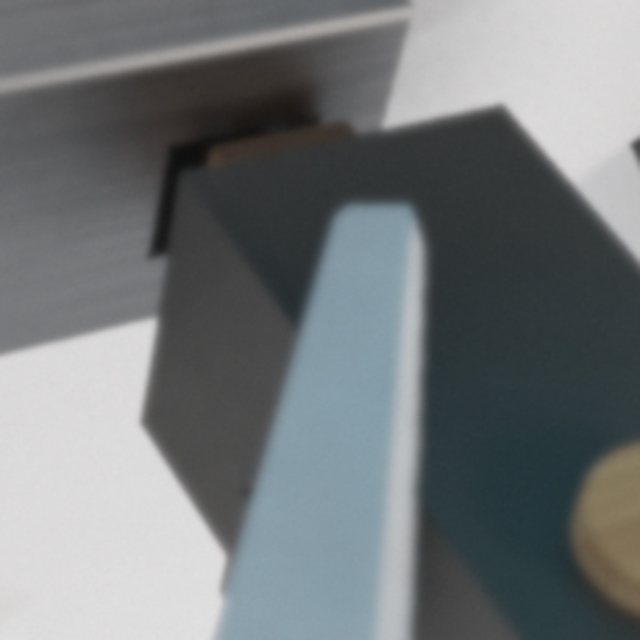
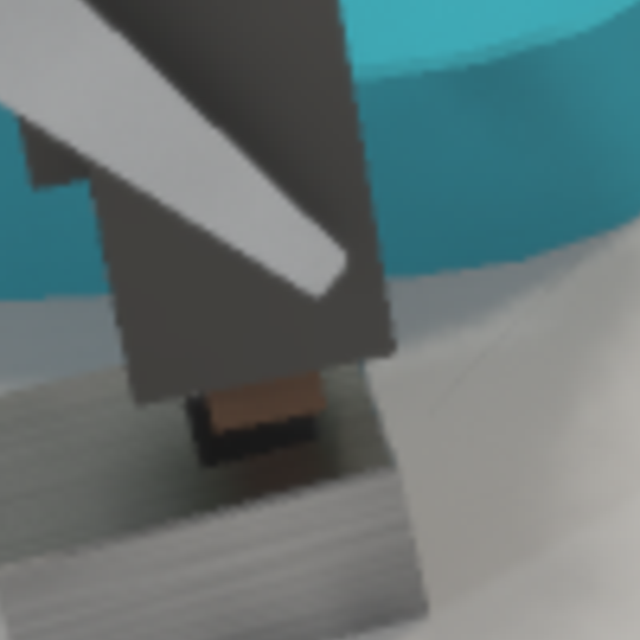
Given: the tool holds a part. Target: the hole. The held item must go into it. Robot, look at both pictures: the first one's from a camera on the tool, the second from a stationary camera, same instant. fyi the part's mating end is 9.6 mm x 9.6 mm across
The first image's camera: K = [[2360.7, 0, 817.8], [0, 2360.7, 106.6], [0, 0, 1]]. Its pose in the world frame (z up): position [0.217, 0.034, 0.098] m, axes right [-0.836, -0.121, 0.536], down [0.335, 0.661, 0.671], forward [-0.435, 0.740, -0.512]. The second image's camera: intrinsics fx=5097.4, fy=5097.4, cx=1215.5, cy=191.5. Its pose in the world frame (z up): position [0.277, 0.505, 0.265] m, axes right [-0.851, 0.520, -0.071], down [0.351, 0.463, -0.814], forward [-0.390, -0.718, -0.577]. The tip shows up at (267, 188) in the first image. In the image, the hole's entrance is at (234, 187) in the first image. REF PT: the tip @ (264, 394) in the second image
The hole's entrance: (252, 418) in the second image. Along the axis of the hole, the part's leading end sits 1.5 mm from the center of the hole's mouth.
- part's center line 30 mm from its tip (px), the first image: (509, 510)
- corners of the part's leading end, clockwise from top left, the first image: (212, 147), (341, 120), (318, 225), (193, 256)
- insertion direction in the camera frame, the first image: [-0.54, -0.67, 0.51]
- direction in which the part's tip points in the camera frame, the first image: [-0.59, -0.60, 0.53]
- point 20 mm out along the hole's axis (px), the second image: (209, 230)
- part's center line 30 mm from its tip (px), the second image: (210, 90)
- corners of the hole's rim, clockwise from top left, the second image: (185, 400), (299, 372), (320, 437), (204, 466)
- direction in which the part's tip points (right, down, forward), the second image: [0.06, 0.86, 0.50]
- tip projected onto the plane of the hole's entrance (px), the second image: (267, 408)
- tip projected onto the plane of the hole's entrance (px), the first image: (257, 172)
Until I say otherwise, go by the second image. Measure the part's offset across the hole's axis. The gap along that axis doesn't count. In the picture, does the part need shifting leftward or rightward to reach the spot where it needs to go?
It needs shifting leftward.
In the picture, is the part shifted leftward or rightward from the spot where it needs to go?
It's shifted rightward.
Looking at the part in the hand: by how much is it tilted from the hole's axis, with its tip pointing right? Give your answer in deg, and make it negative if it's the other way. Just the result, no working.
-2
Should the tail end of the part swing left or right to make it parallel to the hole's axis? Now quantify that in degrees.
left, 2 degrees
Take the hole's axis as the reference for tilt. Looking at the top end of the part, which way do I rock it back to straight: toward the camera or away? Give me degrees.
Toward the camera, 5°
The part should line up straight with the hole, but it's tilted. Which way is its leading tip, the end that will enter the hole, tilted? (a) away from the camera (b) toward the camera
b
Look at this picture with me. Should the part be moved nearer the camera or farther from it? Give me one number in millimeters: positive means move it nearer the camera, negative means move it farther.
+1 mm
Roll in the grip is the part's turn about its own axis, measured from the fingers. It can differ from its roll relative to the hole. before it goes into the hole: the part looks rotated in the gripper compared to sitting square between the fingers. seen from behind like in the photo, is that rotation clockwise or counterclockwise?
clockwise
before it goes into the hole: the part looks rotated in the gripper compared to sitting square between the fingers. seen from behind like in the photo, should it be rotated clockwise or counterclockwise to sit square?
counterclockwise
